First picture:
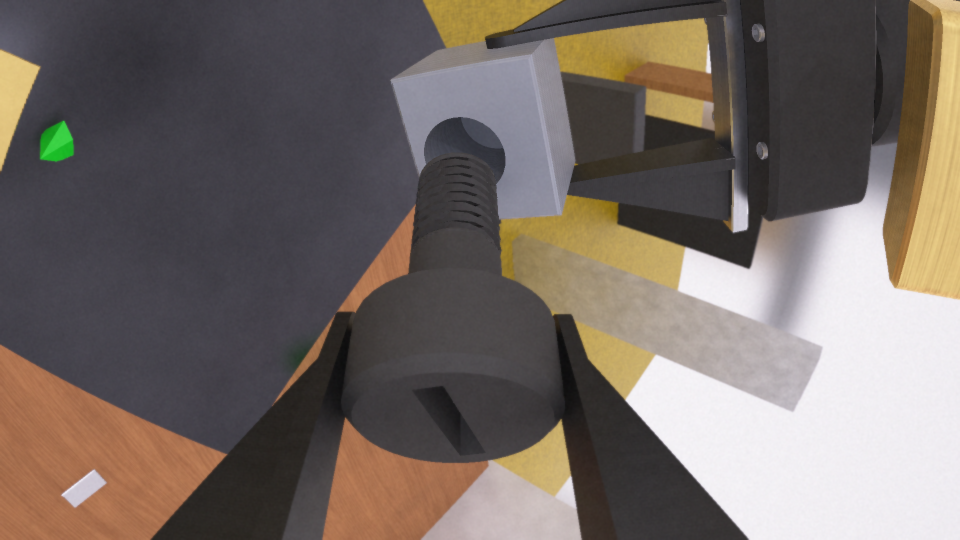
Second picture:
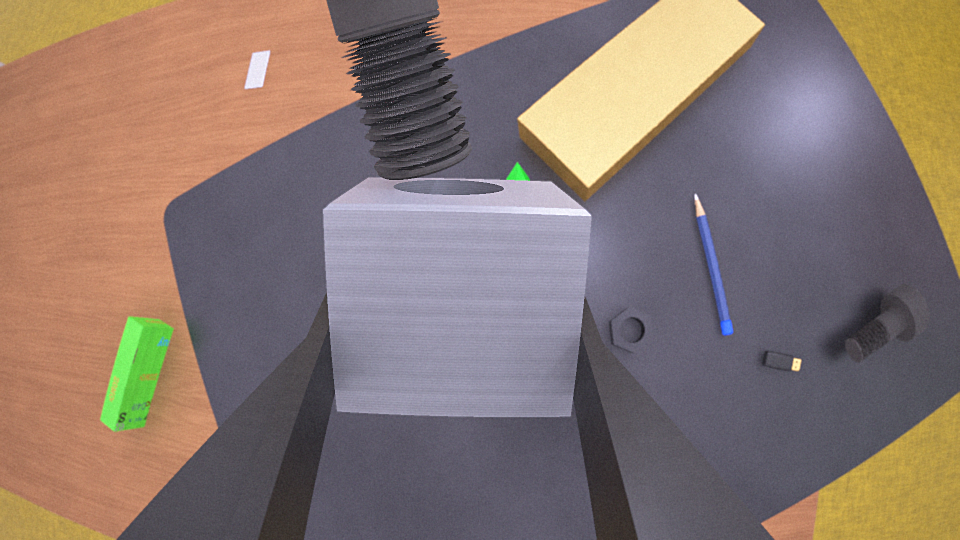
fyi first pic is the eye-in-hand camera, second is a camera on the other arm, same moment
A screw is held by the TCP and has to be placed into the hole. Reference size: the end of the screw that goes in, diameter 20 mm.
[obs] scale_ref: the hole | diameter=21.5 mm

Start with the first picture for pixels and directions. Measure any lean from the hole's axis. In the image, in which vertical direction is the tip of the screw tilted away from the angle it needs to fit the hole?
Up
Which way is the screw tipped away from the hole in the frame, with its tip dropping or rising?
rising
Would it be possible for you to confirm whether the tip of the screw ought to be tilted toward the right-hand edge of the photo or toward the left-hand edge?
It ought to be tilted toward the right-hand edge.
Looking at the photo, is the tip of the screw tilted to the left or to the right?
To the left.
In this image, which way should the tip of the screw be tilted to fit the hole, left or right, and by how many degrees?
Right, 15 degrees
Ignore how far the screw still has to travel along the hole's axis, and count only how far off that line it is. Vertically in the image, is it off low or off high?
Low
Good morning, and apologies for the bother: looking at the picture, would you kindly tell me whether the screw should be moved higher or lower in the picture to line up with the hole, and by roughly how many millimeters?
Higher, by 5.1 mm
